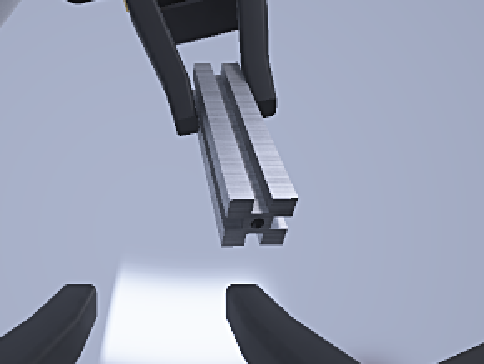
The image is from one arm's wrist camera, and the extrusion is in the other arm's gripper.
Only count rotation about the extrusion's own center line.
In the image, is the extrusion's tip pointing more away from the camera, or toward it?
toward

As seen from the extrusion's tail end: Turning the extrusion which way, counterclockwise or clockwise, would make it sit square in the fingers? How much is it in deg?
clockwise, 13 deg
